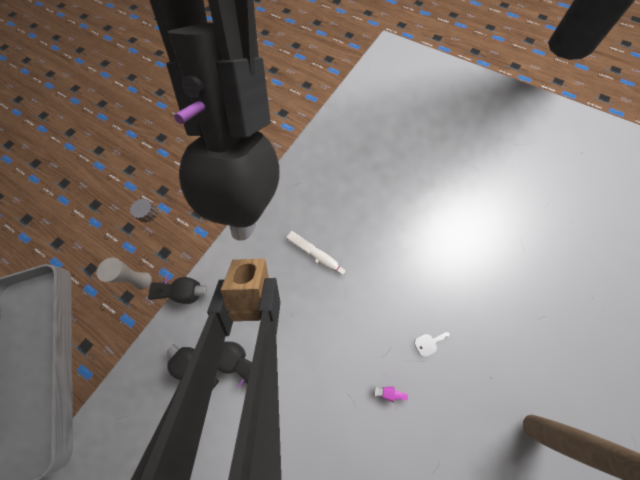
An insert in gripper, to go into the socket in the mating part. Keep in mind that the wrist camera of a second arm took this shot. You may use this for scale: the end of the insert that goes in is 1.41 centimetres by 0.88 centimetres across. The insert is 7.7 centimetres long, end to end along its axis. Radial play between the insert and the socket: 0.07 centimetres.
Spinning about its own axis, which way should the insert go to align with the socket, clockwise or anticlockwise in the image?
It should go anticlockwise.

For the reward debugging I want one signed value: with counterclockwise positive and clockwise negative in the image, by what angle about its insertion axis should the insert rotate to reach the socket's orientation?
15°

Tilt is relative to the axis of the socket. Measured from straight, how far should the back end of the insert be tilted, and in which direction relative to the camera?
10°, away from the camera

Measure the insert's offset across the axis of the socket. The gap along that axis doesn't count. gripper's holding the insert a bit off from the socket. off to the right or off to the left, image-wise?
to the right

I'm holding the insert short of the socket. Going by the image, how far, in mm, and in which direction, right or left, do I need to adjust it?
4.3 mm, left

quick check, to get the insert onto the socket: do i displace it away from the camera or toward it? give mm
toward the camera, 1.5 mm
